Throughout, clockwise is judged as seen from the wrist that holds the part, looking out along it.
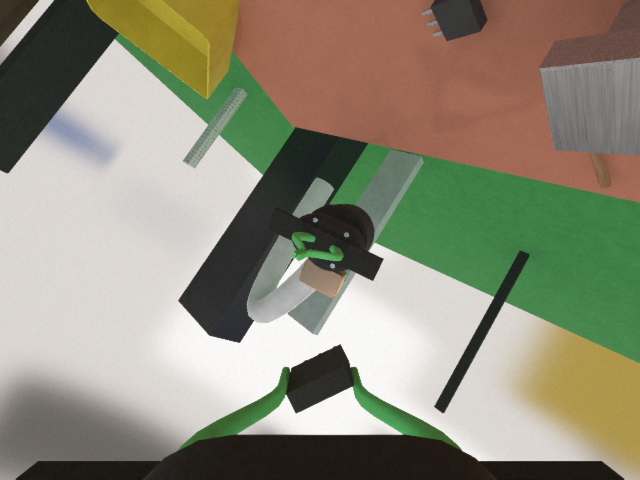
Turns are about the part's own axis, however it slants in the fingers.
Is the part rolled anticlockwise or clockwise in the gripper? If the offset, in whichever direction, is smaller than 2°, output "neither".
anticlockwise
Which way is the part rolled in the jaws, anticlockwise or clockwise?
anticlockwise
